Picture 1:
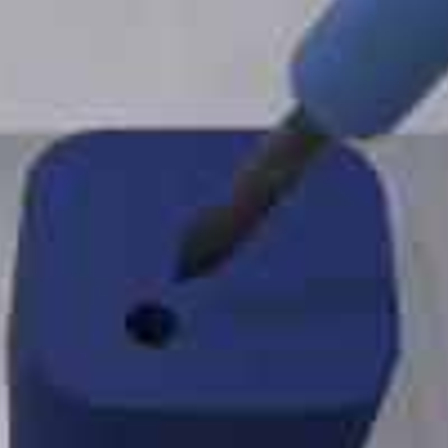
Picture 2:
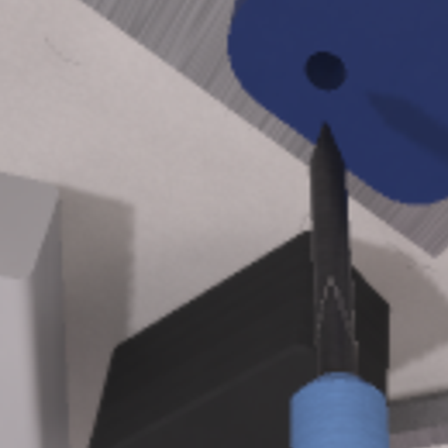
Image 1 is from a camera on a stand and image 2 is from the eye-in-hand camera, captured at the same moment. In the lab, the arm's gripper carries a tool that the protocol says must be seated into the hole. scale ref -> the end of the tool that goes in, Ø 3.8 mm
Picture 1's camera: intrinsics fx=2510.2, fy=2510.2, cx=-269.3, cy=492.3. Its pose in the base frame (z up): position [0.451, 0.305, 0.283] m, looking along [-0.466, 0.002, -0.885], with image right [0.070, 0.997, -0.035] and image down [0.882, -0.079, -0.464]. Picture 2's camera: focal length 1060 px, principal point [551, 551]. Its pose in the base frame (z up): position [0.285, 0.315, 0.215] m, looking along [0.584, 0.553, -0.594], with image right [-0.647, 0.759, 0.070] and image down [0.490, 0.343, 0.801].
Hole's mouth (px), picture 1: [152, 324]
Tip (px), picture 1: [177, 279]
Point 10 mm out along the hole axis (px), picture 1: [166, 258]
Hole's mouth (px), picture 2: [325, 71]
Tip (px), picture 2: [325, 124]
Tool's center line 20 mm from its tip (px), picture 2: [333, 281]
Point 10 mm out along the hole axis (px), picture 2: [320, 123]
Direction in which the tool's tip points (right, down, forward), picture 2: [-0.12, -0.92, 0.36]
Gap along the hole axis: 8 mm
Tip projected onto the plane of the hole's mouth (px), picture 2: [329, 82]
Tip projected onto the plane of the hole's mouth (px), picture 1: [165, 332]
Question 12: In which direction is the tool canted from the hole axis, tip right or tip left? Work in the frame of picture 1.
Left
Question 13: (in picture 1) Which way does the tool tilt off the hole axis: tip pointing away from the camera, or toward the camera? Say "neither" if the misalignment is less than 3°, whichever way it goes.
Away
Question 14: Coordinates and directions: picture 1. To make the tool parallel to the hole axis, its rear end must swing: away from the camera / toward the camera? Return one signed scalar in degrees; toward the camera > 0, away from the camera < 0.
-5.3
